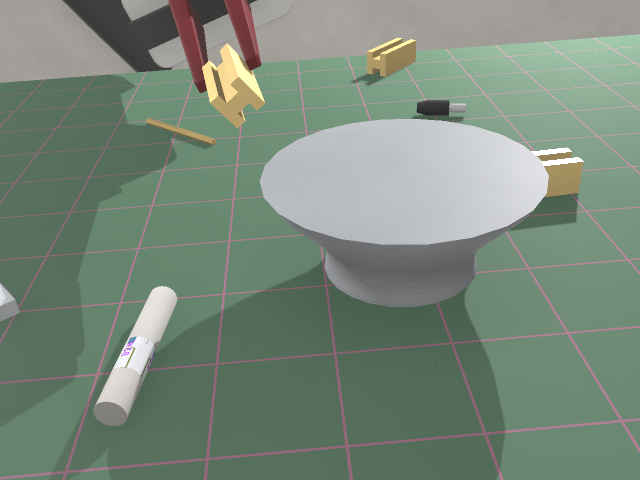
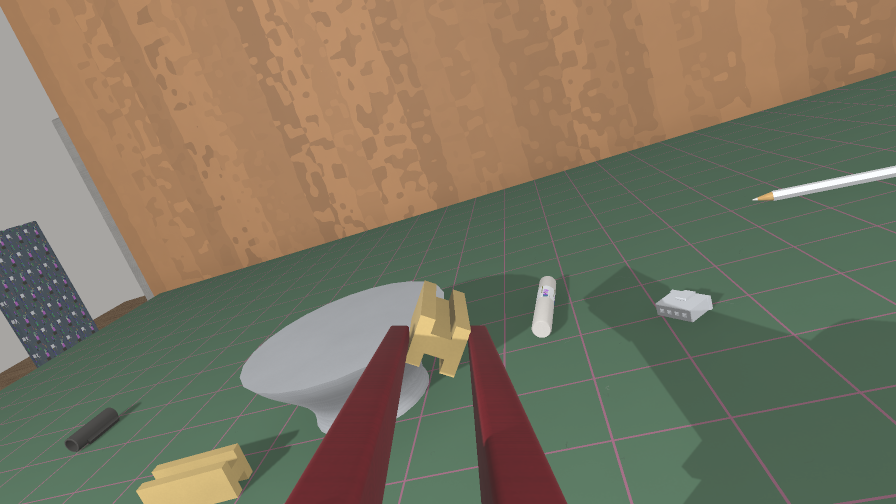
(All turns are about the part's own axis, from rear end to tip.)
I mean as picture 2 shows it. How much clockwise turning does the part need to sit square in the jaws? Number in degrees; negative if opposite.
-18.8
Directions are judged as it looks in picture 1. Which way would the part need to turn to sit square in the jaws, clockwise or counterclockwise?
Clockwise
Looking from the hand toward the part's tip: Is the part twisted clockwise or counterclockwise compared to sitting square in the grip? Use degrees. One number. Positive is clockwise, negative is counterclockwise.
18.8
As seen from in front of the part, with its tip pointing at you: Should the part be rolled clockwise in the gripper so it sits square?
Yes
